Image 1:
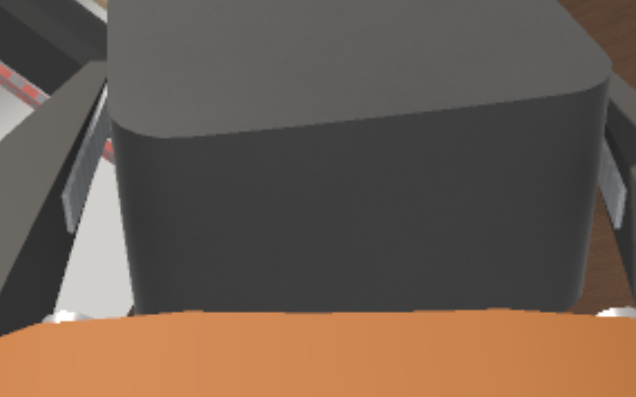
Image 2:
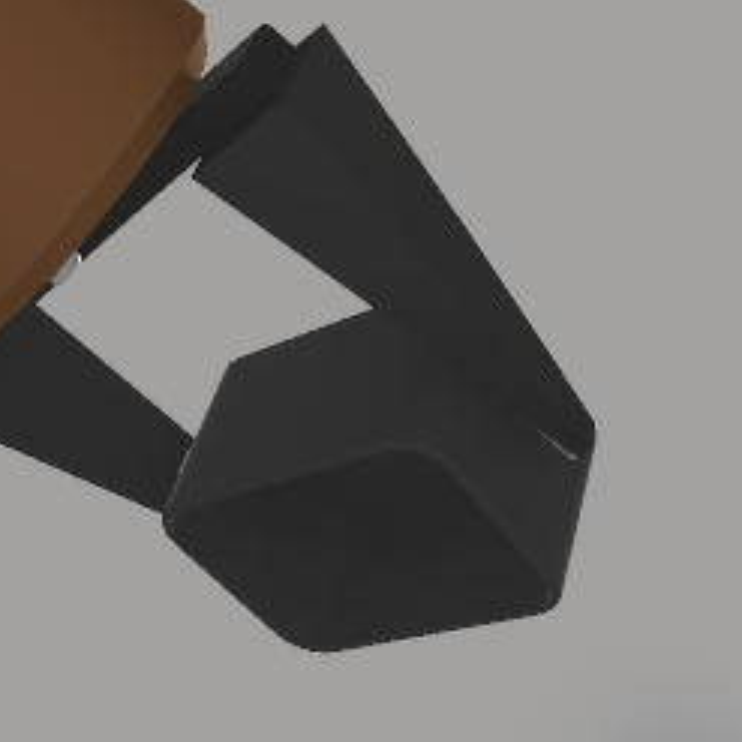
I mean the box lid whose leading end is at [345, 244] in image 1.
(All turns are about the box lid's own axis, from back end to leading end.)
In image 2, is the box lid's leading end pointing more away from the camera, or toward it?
toward

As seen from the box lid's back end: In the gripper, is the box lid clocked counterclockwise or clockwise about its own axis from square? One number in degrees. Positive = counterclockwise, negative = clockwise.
11
